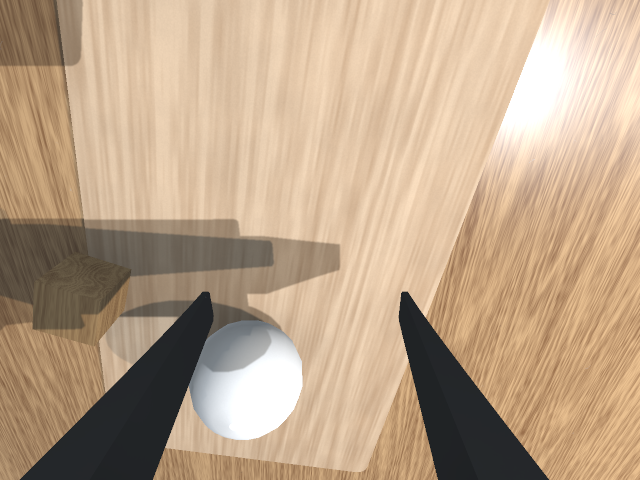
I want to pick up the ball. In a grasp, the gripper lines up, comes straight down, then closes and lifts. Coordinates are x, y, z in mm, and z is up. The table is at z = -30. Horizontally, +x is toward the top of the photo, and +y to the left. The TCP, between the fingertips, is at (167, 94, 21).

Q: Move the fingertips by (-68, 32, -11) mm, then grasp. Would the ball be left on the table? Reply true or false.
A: false

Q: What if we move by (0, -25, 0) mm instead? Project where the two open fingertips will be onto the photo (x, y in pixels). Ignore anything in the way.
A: (263, 305) and (452, 305)

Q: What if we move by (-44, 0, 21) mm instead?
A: (211, 407) and (399, 408)

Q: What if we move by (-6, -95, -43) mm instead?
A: (395, 270) and (548, 270)

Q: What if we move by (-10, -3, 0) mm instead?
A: (221, 322) and (404, 322)
